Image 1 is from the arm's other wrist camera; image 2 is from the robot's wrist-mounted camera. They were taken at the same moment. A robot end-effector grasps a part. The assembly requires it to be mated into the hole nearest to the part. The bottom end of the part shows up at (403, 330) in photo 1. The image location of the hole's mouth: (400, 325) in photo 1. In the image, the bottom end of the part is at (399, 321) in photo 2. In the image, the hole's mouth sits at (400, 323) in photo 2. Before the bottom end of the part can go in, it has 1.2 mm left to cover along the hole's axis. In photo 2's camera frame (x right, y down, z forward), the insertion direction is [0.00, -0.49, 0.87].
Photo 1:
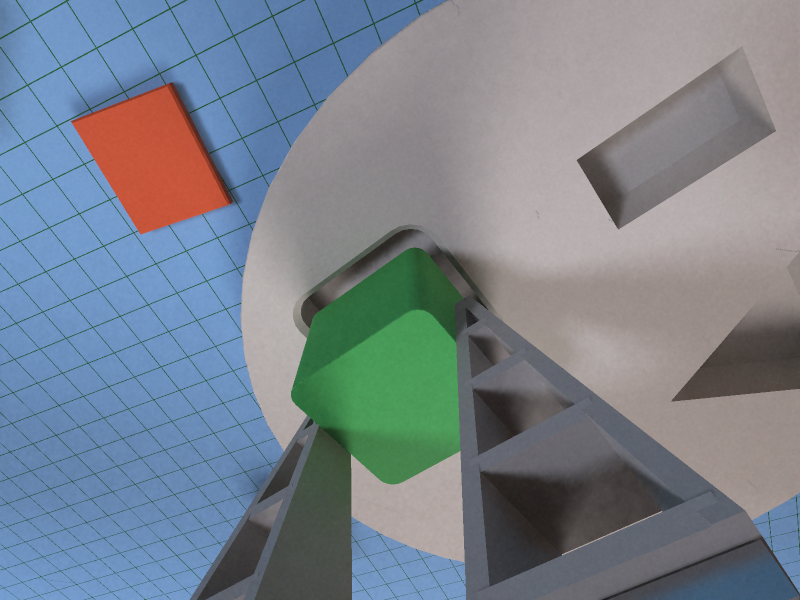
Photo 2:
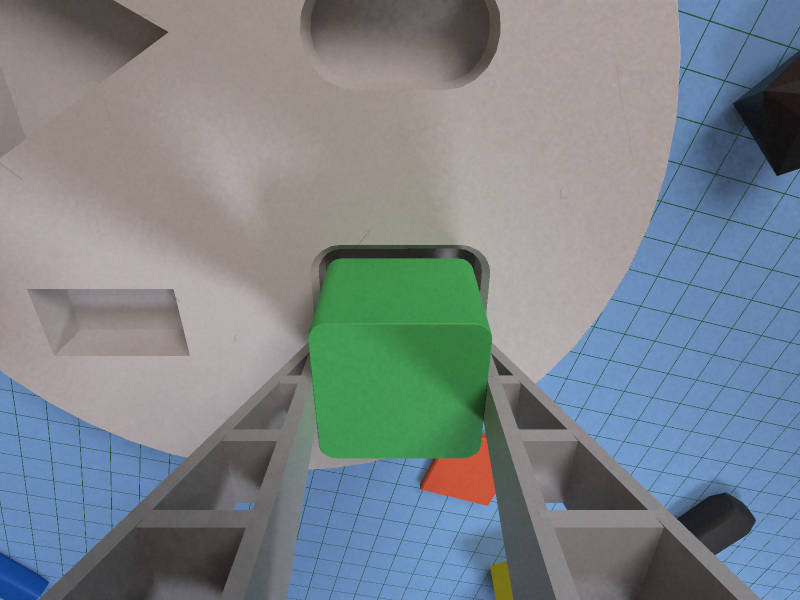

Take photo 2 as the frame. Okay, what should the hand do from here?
It's lined up and straight, so guide it straight in.
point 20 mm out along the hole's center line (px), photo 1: (400, 366)
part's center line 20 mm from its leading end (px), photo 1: (403, 372)
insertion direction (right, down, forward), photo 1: [0.00, -0.48, 0.87]
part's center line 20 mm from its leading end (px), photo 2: (399, 362)
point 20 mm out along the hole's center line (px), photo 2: (400, 364)
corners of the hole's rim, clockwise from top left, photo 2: (315, 251), (484, 251), (473, 385), (327, 385)
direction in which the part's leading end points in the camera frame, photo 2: [0.00, -0.49, 0.87]
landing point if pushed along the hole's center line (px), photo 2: (399, 319)
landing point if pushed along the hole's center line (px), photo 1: (403, 328)
